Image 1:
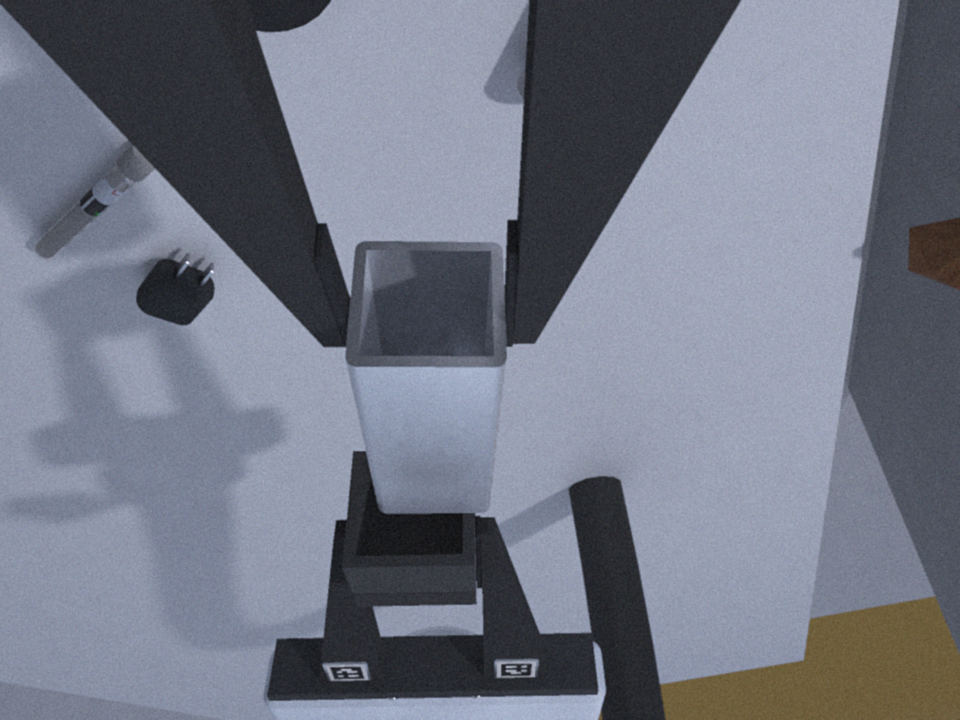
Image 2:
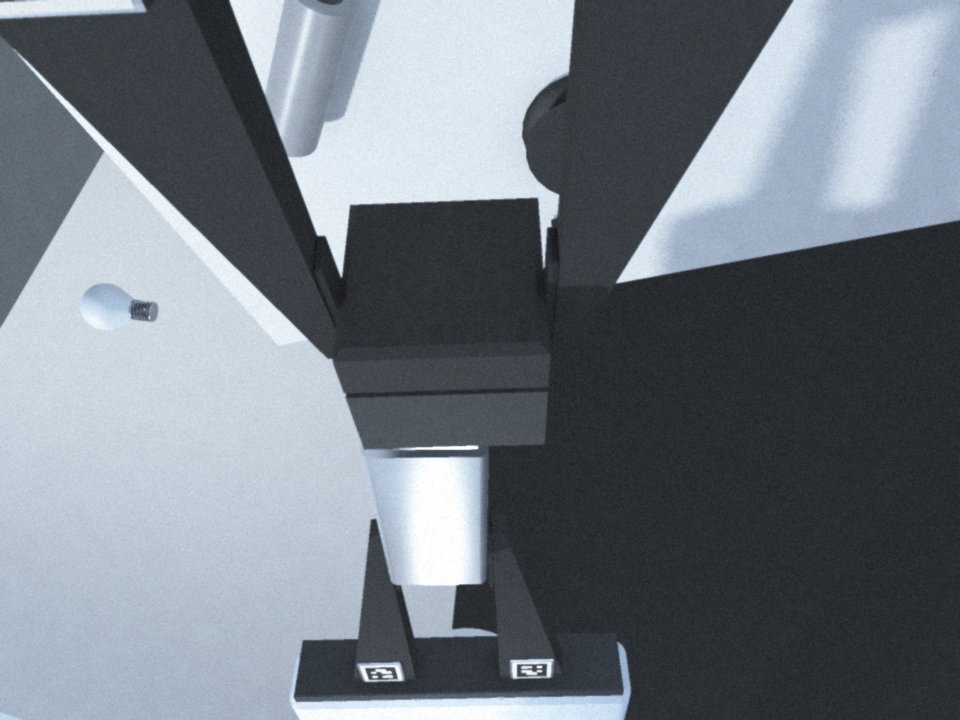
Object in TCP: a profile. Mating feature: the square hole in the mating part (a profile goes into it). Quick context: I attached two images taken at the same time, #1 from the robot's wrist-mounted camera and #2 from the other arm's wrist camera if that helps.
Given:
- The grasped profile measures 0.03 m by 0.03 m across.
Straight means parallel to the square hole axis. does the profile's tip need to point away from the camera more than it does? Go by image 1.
no

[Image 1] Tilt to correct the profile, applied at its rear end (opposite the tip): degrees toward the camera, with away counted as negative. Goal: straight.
-5°

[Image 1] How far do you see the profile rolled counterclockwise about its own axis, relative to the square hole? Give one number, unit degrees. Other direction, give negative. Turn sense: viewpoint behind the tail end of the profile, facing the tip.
0

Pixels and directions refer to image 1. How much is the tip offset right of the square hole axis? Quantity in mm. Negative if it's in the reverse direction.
9

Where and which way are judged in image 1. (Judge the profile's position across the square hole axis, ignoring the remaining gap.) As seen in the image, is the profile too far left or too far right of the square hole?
Too far right

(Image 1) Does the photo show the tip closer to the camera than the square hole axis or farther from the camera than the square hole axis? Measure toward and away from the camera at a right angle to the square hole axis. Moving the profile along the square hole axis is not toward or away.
farther

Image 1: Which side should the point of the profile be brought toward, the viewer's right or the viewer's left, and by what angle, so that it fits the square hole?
The viewer's right, 2°
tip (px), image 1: (435,461)
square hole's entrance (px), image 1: (411,505)
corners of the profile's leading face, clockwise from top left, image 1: (383,413), (487,413), (490,513), (377,513)
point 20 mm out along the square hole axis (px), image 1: (404,473)
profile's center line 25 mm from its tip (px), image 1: (433,420)
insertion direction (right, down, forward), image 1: [0.01, 0.59, 0.81]
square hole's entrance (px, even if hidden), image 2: (454,371)
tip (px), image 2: (426,405)
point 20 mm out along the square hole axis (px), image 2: (460,415)
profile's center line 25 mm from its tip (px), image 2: (431,457)
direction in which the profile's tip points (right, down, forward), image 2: [0.00, -0.62, -0.79]
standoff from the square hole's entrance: 20 mm
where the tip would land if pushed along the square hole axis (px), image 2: (417,359)
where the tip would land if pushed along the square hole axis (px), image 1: (439,494)

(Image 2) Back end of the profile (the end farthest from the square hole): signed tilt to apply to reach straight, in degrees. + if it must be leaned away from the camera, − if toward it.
4°

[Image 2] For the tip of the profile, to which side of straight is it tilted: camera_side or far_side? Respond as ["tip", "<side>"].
["tip", "far_side"]
